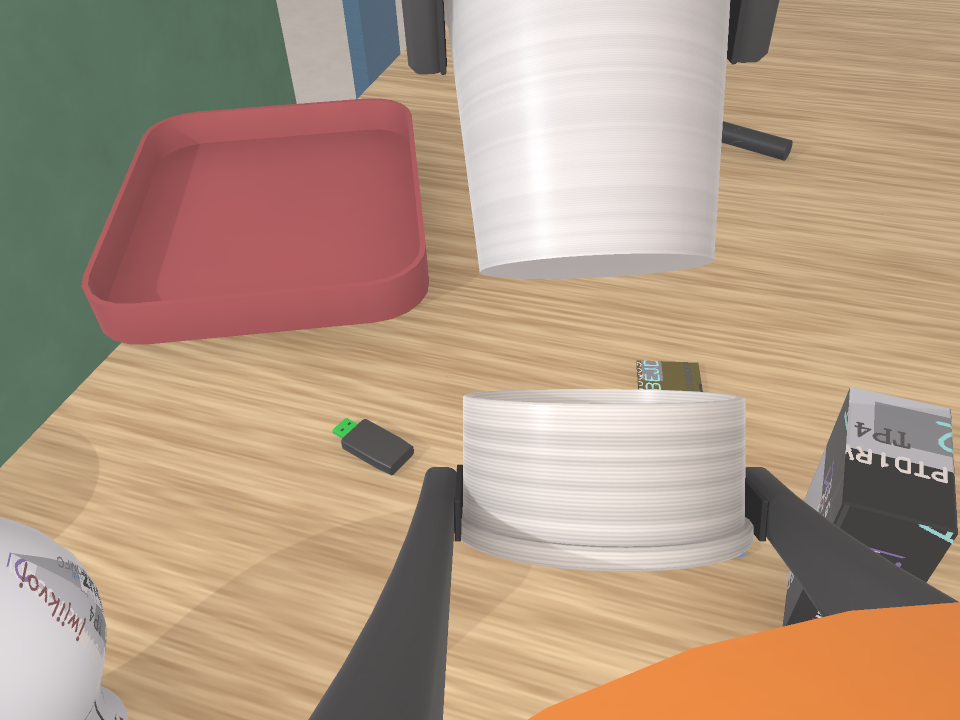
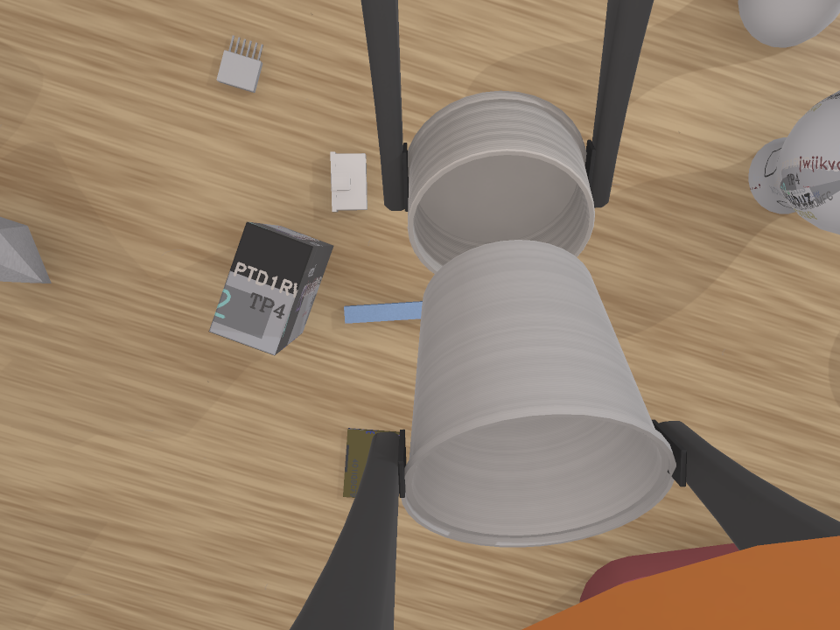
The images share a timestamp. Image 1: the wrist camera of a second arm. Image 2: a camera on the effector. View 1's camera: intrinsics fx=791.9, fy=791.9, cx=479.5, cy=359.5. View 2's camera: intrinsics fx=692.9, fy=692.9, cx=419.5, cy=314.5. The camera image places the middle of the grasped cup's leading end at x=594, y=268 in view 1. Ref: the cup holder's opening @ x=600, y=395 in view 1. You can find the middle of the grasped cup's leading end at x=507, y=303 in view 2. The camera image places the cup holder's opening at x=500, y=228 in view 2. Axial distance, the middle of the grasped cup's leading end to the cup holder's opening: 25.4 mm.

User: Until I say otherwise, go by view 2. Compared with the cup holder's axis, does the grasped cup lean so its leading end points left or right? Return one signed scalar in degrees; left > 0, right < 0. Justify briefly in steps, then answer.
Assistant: Leading end at x=507, y=303
50 mm back along its center line: x=533, y=468
If it were straight, that would be at x=524, y=469
The difference has a component of 8.3 px right
At about 4.53 px/mm, that's 8.3 / 4.53 = 1.8 mm
Its tail end leans asin(1.8 / 50) = 2° that way, so its leading end points left
Final answer: 2
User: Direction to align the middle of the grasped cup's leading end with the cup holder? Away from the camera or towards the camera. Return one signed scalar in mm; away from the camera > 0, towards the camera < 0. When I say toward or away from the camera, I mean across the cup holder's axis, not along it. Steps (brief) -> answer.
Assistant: View 2: leading end at x=507, y=303, cup holder at x=500, y=228
View 1: leading end at x=594, y=268, cup holder at x=600, y=395
Let g be the gap along the axis, d the offset away from view 2's camera, and s the offset to the right in view 2
s ≈ -0.2 mm
In view 2 it looks 20.5 mm out along the axis: 0.66 g + 0.75 d = 20.5
In view 1 it looks 25.6 mm out along the axis: 1.0 g + 0.05 d - 0.02 s = 25.6
Solving: g = 25.3 mm, d = 5.0 mm
Final answer: -5.0
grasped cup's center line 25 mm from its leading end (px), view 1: x=590, y=143
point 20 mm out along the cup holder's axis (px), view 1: x=600, y=293
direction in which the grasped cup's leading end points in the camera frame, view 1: [0.04, 1.00, 0.01]
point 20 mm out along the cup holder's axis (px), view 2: x=505, y=277
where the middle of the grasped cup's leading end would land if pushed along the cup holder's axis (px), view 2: x=501, y=240
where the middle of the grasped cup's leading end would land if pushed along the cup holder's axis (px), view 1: x=594, y=393
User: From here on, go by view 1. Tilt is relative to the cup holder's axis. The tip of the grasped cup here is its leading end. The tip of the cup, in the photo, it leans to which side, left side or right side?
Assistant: right
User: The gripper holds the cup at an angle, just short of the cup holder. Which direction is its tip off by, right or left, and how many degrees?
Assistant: Right, 2 degrees
